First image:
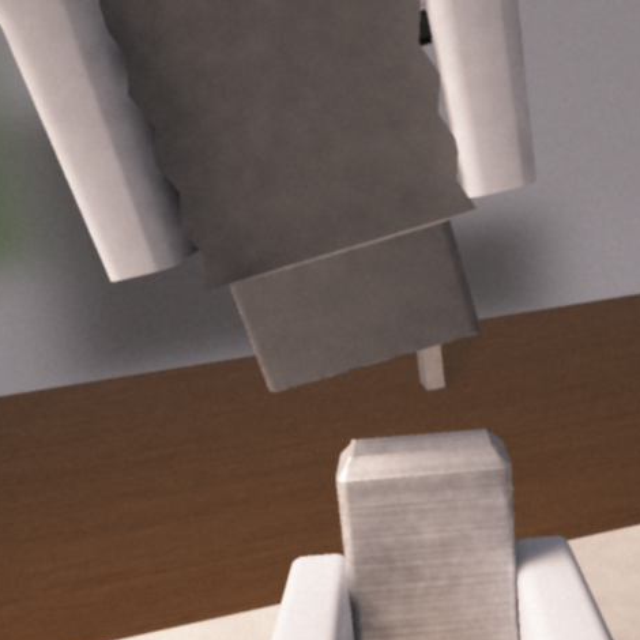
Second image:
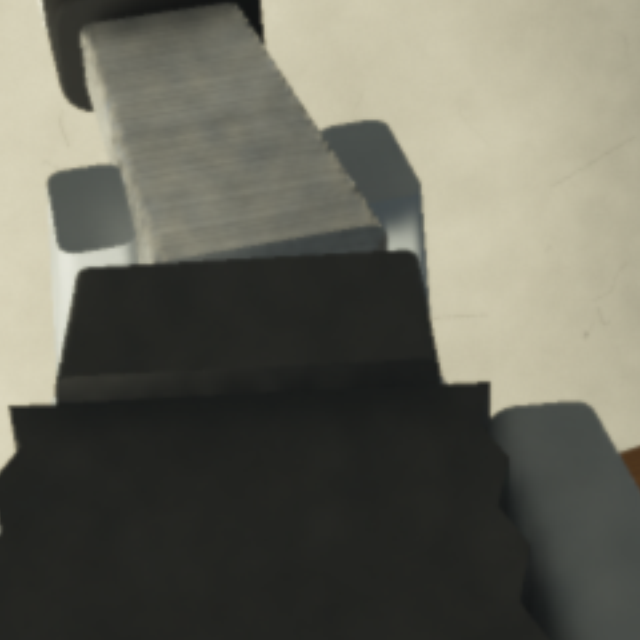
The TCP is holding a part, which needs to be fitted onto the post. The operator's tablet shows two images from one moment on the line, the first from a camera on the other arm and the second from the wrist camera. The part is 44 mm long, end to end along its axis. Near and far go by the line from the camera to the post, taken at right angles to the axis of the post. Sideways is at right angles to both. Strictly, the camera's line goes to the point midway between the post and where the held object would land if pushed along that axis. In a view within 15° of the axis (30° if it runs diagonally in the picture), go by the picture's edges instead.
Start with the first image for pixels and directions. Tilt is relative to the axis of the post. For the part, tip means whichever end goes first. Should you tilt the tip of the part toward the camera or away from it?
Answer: toward

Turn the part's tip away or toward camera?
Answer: toward

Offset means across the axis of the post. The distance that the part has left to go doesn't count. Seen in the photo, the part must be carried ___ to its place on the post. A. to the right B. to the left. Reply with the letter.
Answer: A

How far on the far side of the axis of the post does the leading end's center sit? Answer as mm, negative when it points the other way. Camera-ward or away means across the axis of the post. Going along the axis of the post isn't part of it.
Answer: 4

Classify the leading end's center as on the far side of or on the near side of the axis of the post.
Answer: far side

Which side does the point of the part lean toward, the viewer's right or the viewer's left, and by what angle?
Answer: The viewer's right, 12°

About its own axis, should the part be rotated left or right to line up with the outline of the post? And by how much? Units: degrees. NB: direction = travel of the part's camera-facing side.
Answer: 1° right
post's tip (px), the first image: [421, 442]
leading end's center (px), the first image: [376, 344]
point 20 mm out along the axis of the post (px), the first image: [407, 271]
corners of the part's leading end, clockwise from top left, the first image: [287, 354], [470, 301], [482, 333], [268, 395]
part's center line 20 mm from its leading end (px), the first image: [322, 180]
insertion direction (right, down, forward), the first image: [0.08, 0.97, 0.21]
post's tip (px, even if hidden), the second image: [280, 304]
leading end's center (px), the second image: [252, 338]
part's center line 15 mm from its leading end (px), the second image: [253, 481]
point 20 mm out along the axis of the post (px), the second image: [347, 449]
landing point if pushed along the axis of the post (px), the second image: [223, 267]
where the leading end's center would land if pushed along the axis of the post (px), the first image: [384, 432]

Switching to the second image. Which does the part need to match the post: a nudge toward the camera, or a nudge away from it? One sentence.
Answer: It needs a nudge away from the camera.

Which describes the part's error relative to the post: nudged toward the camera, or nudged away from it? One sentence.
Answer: It's nudged toward the camera.
